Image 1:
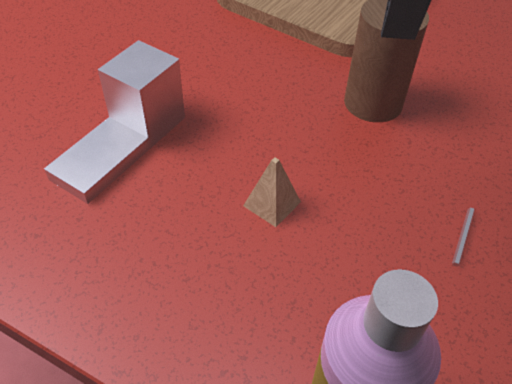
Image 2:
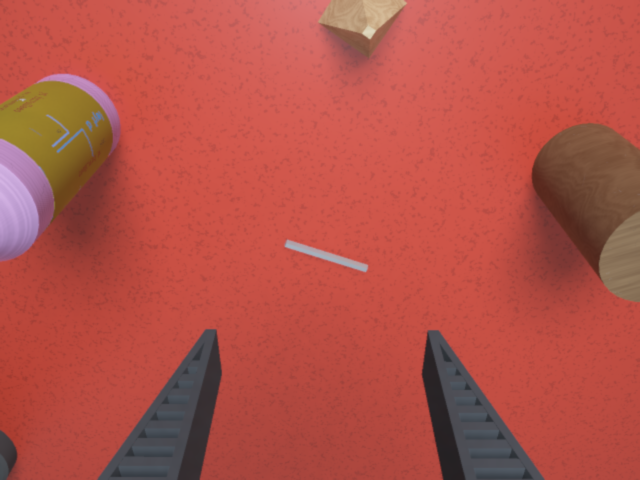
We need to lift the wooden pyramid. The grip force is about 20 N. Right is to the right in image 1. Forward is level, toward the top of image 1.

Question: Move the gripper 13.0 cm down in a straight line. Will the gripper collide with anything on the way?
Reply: No.
